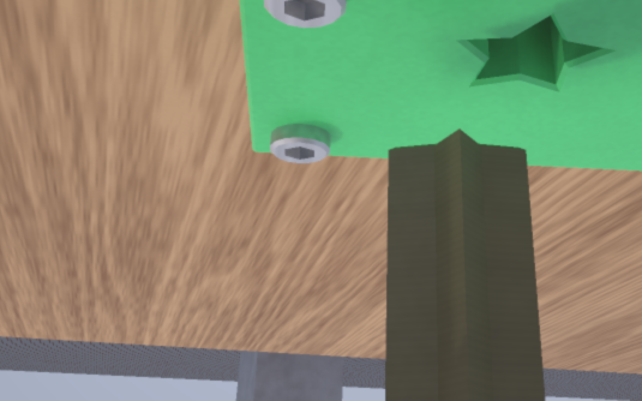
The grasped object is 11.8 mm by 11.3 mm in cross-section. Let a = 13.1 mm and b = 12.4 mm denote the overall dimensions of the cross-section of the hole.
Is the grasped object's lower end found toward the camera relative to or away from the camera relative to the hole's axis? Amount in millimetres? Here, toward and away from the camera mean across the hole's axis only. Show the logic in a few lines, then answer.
Tip at (456, 155), hole at (530, 58)
Gap along the axis ≈ 8.9 mm
Pushed straight in, it lands at (453, 66)
Its miss has a component of 4.1 px away from the camera
Scale that way ≈ 5.23 px/mm
Offset = 4.1 / 5.23 = 0.8 mm
Answer: Away, 0.8 mm
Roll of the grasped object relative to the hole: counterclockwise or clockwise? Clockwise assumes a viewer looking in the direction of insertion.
Counterclockwise
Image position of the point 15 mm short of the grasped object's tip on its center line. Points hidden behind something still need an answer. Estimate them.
(461, 331)
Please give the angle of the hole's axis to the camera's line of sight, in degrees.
61°
